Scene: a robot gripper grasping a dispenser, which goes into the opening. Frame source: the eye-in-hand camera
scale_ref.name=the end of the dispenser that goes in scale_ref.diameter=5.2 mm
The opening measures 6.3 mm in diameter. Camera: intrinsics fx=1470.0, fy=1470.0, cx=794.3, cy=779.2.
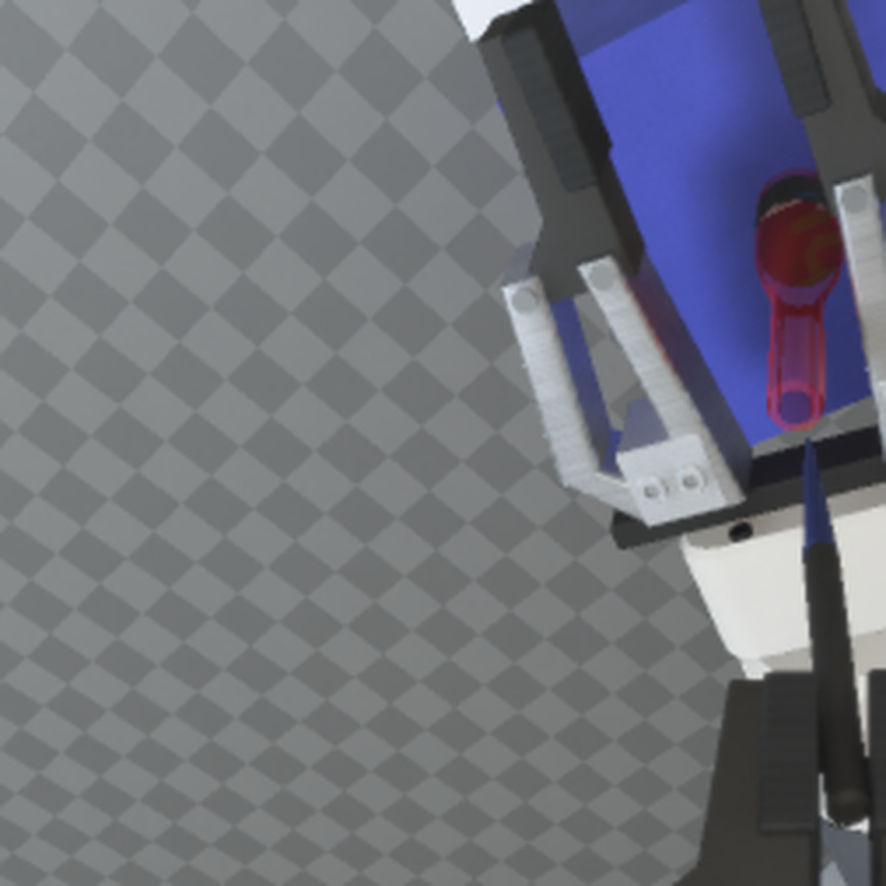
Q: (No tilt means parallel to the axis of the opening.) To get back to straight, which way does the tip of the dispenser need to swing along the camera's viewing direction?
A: Toward the camera

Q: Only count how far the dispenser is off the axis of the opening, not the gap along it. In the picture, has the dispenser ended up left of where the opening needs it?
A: No

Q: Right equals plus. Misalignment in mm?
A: 2.2 mm

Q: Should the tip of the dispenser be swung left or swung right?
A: It should be swung right.

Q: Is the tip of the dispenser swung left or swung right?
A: It's swung left.

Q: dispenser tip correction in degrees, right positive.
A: 3
